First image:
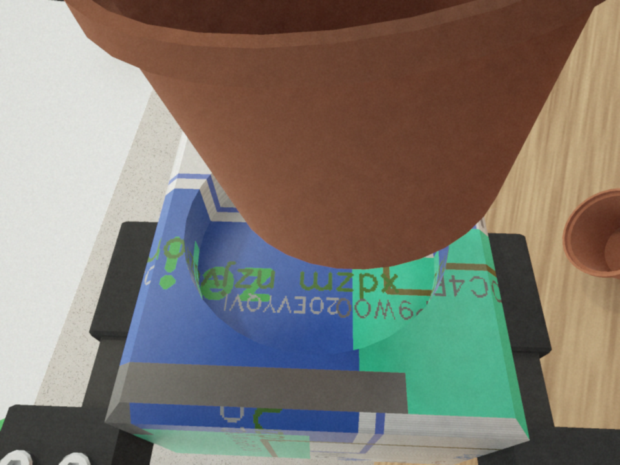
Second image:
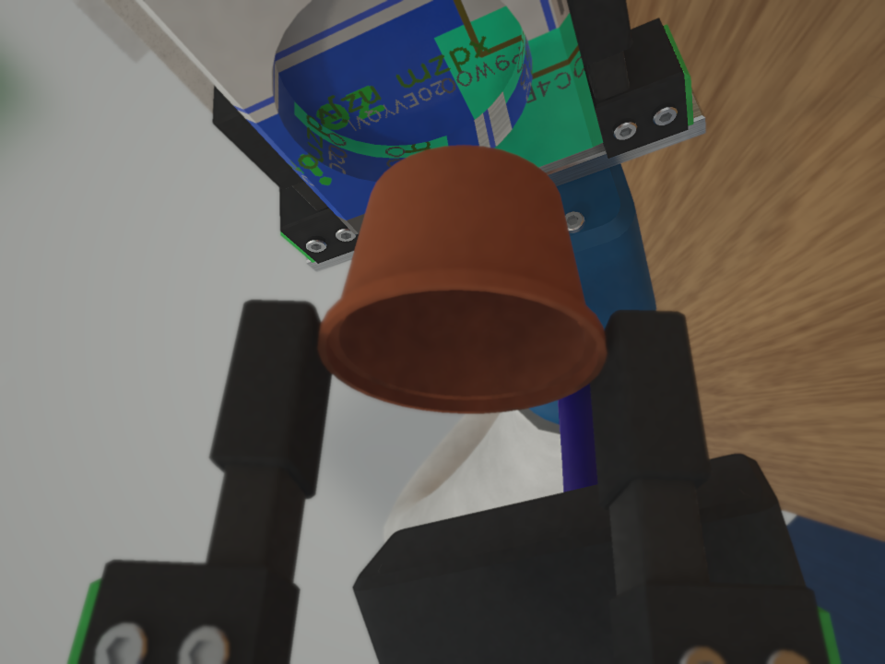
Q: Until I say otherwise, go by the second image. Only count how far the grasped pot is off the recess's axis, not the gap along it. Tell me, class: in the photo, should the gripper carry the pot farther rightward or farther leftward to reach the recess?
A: It should carry it farther leftward.
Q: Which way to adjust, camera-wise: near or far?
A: Near.
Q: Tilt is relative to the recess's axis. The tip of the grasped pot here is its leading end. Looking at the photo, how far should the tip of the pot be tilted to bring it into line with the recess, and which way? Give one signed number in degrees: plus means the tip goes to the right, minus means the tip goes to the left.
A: -9°
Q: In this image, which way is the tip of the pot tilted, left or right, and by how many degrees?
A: Right, 9 degrees
